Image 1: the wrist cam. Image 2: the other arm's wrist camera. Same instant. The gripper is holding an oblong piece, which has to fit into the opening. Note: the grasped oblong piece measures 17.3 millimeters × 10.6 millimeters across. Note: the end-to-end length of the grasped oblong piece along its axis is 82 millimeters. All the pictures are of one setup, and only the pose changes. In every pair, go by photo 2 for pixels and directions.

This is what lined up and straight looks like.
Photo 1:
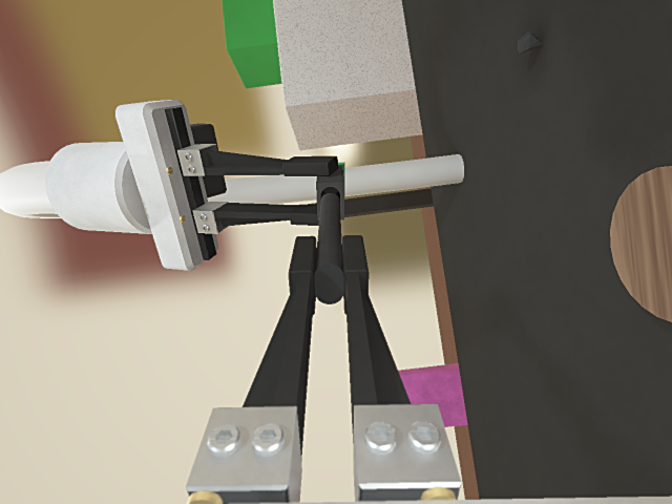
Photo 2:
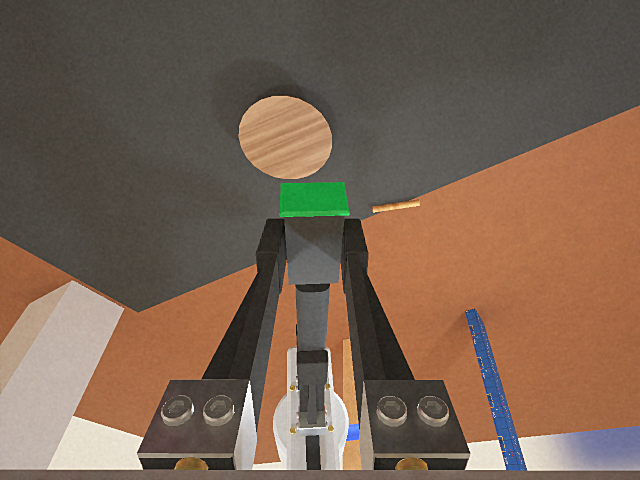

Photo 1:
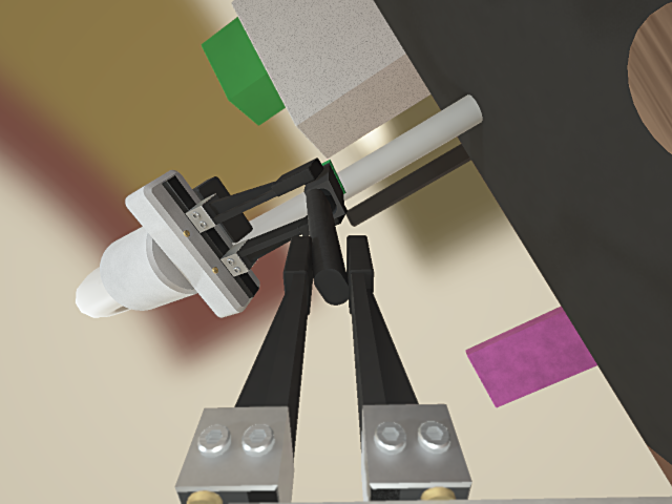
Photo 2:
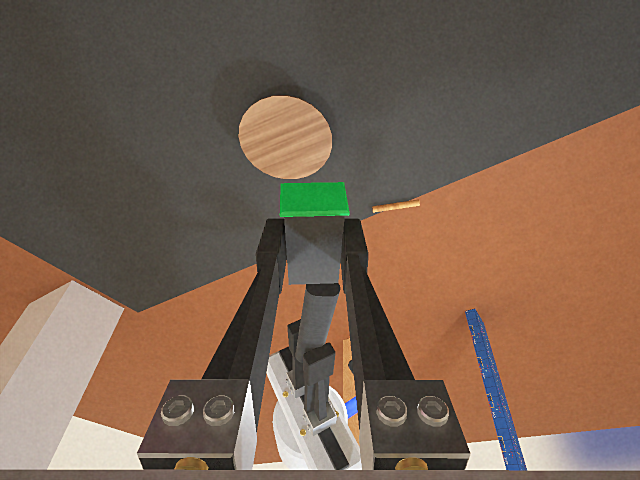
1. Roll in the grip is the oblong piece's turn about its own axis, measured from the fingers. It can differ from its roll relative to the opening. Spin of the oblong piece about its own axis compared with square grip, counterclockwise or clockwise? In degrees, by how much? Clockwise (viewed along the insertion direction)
counterclockwise, 26°

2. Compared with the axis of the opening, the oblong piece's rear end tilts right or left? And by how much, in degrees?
left, 5°

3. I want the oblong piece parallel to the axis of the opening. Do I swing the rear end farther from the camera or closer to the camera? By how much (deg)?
closer, 3°

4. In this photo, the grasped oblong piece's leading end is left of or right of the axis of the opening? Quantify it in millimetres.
right, 5.2 mm

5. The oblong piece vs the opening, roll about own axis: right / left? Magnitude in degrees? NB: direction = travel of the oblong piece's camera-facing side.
left, 2°
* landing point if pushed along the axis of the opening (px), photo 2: [323, 271]

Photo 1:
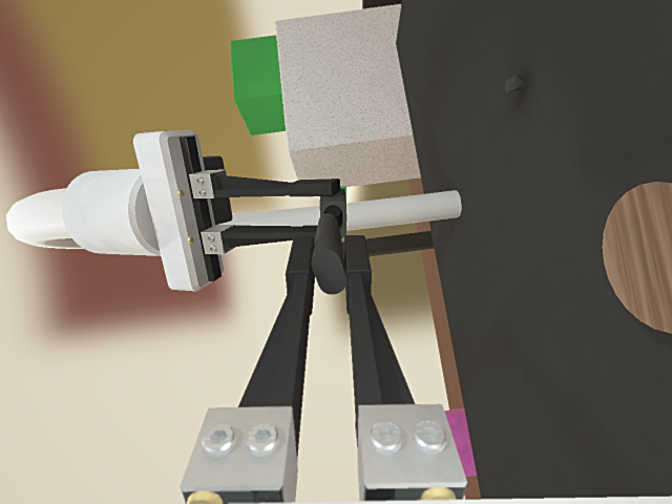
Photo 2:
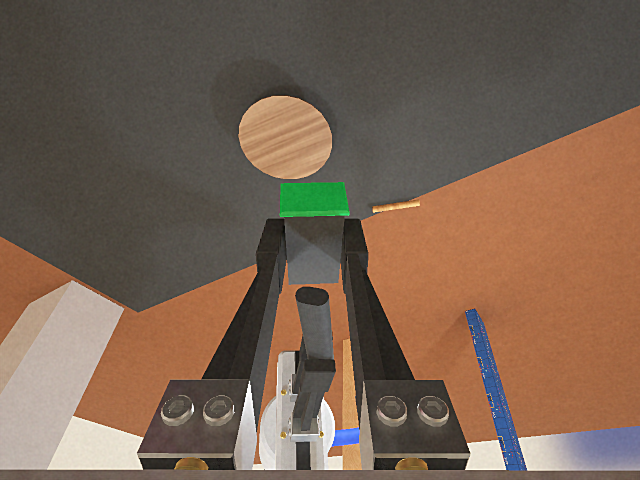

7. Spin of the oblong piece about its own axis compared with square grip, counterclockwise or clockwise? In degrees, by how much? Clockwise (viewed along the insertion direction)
counterclockwise, 18°

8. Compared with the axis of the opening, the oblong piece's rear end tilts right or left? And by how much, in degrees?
right, 5°

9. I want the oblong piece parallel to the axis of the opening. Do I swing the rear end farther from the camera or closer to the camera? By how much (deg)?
closer, 1°

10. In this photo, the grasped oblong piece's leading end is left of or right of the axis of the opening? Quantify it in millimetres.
left, 0.3 mm

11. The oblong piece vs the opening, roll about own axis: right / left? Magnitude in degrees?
left, 18°
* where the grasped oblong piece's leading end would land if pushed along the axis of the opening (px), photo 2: [312, 274]
